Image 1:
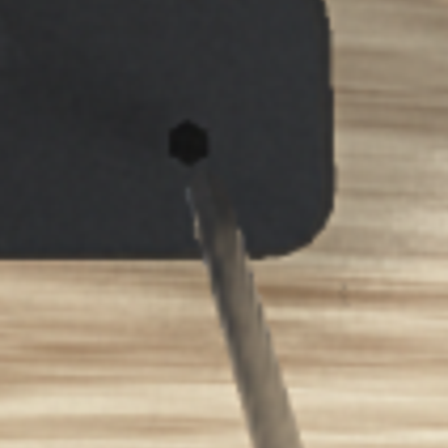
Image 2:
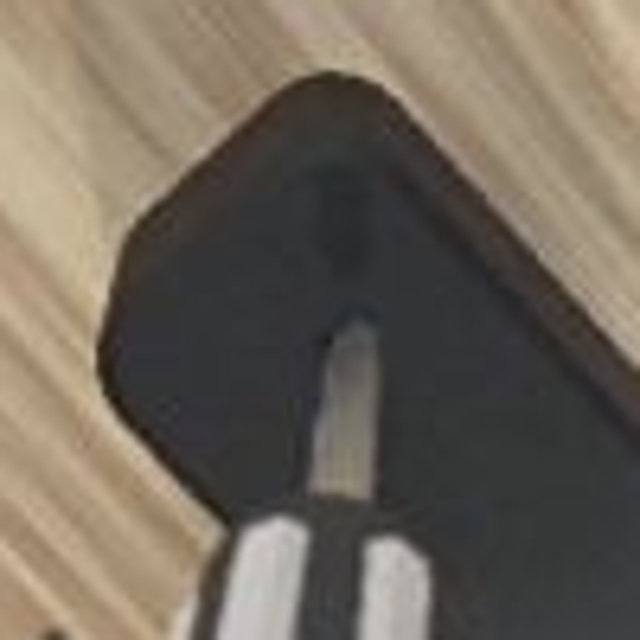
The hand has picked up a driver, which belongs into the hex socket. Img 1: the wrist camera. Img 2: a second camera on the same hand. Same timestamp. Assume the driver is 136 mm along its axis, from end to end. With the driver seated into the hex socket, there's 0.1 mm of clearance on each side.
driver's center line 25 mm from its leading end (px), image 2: (346,434)
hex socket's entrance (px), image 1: (188,144)
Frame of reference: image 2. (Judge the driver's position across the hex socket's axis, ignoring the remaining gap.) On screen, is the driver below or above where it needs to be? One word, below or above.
above
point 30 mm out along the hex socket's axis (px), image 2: (355,476)
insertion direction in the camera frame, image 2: [-0.09, -0.42, 0.90]
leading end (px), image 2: (358,346)
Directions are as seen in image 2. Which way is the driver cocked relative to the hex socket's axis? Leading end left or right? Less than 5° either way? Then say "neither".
neither
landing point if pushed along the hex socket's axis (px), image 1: (202,162)
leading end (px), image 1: (206,189)
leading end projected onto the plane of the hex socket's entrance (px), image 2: (357,324)
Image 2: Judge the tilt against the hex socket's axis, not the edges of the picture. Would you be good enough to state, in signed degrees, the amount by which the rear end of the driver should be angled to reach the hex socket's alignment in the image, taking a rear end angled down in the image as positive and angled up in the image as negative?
+2°
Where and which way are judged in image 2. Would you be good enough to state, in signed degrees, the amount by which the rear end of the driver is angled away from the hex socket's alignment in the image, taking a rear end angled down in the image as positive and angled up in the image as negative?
-2°
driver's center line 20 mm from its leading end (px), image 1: (233,288)
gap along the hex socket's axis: 6 mm
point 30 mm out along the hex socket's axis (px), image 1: (208,292)
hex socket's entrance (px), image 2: (351,350)
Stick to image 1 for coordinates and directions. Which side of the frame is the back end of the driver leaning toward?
Right
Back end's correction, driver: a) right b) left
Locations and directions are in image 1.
b
